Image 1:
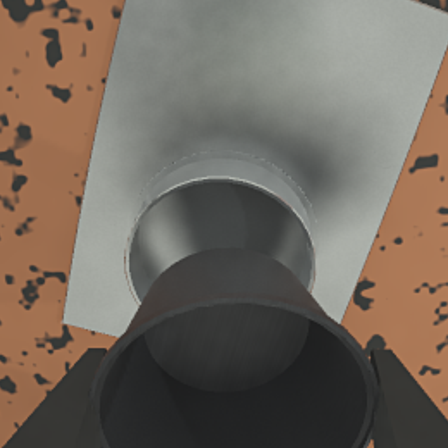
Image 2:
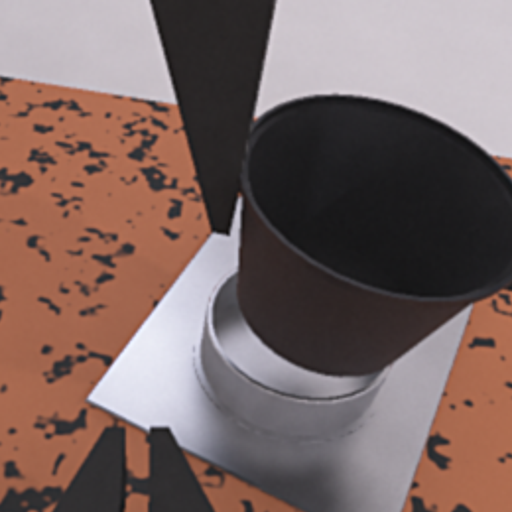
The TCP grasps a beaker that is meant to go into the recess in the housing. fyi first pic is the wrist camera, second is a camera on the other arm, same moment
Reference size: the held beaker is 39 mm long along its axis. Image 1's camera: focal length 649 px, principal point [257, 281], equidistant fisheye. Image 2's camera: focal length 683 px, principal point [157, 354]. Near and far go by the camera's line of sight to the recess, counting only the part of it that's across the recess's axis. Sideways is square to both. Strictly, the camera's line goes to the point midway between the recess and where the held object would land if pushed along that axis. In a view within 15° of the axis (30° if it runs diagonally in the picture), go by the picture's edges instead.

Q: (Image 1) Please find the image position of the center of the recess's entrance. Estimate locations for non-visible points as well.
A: [219, 268]

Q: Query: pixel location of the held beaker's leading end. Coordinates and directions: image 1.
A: [226, 325]

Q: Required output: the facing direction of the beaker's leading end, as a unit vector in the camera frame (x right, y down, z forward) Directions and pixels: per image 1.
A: [-0.09, -0.49, 0.87]

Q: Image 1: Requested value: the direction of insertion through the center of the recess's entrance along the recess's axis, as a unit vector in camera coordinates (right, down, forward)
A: [0.00, -0.47, 0.88]

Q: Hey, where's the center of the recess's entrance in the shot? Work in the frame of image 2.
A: [302, 322]

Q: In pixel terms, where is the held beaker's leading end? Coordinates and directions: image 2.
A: [324, 303]

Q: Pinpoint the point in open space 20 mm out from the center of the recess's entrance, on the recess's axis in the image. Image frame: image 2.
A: [319, 272]

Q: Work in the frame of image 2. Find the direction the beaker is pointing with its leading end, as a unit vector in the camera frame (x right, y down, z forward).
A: [-0.14, 0.58, 0.80]

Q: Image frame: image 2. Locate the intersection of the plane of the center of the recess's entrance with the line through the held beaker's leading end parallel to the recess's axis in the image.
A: [308, 345]

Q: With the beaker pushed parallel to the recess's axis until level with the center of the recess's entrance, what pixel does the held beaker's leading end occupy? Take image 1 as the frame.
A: [228, 293]

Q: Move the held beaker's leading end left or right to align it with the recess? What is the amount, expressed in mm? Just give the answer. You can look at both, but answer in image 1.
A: left, 3.3 mm

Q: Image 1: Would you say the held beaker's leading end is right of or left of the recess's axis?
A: right

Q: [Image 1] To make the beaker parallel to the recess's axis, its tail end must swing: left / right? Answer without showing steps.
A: left

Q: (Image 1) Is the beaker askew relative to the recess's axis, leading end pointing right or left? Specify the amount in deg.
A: left, 5°

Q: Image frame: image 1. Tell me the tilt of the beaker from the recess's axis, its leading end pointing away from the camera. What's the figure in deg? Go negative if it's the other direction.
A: -1

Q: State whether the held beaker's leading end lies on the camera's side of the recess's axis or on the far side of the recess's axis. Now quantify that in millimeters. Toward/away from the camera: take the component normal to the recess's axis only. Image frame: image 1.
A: far side, 7.7 mm

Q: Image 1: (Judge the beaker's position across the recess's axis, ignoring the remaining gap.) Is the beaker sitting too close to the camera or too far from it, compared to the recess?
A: Too far

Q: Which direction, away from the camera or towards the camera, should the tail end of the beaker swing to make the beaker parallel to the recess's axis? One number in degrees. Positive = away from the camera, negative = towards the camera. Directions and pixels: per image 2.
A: 1
